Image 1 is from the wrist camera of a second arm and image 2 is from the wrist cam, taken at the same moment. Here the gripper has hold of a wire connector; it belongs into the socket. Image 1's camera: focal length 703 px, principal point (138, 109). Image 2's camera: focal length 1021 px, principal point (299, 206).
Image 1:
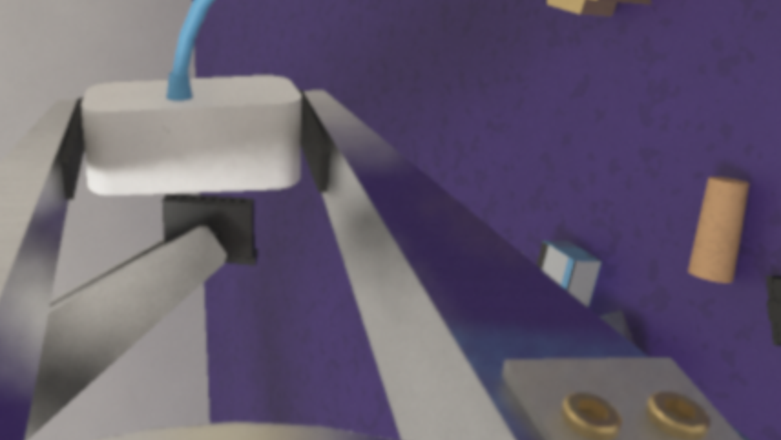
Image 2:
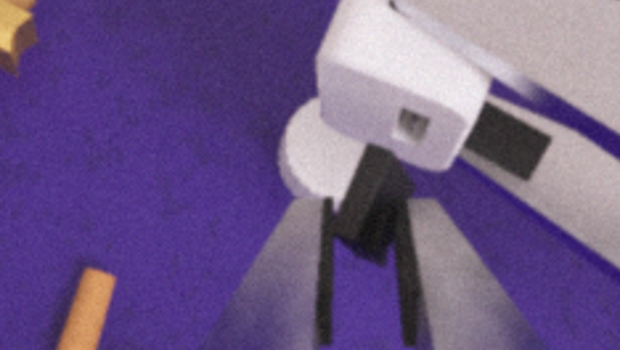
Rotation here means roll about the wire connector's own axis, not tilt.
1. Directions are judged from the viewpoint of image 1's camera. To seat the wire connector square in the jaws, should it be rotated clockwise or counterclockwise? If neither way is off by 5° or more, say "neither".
Counterclockwise
